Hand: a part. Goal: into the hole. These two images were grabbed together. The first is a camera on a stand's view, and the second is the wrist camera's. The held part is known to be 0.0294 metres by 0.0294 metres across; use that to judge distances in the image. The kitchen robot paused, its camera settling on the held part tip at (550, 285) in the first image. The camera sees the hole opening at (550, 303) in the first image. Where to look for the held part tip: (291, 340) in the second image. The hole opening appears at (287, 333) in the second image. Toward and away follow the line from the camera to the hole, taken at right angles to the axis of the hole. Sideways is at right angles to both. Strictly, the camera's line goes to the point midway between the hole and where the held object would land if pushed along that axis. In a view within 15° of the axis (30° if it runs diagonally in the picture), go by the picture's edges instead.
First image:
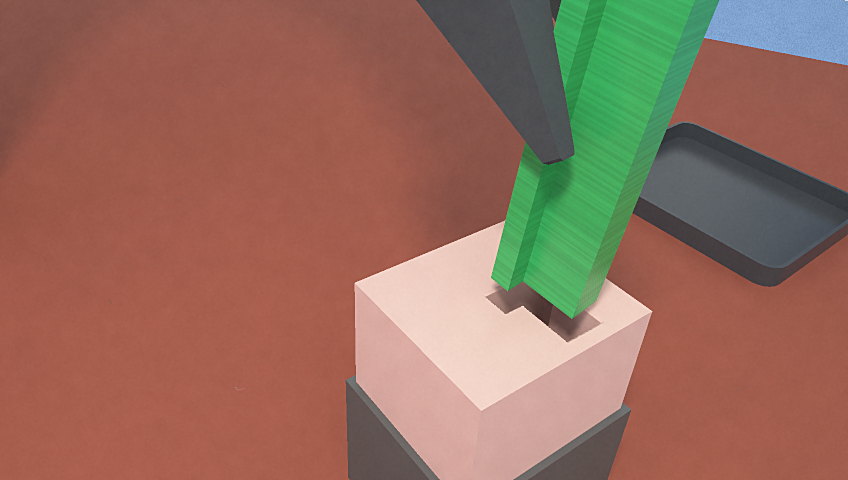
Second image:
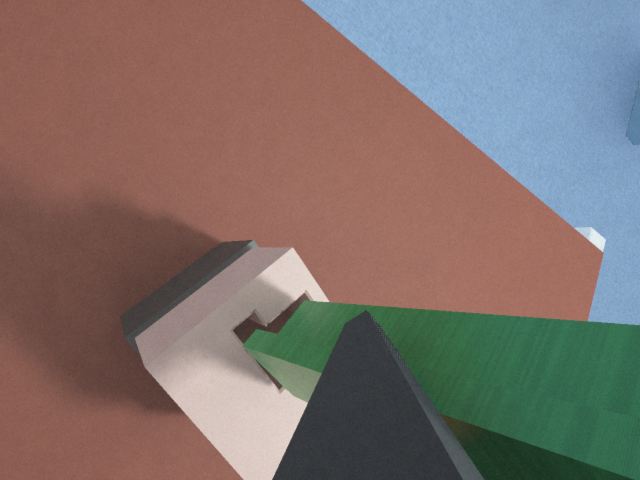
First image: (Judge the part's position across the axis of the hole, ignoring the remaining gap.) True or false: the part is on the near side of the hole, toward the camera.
False

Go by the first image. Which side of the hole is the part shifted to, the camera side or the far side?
The far side, 1 mm.

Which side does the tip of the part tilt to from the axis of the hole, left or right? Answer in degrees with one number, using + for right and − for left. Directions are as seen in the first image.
-5

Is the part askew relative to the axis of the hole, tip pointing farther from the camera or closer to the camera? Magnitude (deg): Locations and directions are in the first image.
4 degrees farther

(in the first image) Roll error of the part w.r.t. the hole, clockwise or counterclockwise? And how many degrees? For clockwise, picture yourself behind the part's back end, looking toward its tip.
7 degrees counterclockwise

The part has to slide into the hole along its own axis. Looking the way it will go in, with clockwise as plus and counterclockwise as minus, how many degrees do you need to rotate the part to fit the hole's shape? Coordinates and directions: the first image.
+7°
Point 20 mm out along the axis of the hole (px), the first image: (560, 258)
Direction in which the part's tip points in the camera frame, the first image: [-0.12, 0.74, 0.67]
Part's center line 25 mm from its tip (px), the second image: (328, 349)
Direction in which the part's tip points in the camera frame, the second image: [-0.55, 0.09, 0.83]
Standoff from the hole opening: 7 mm
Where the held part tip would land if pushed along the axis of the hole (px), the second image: (284, 336)
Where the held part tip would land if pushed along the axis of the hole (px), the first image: (547, 300)
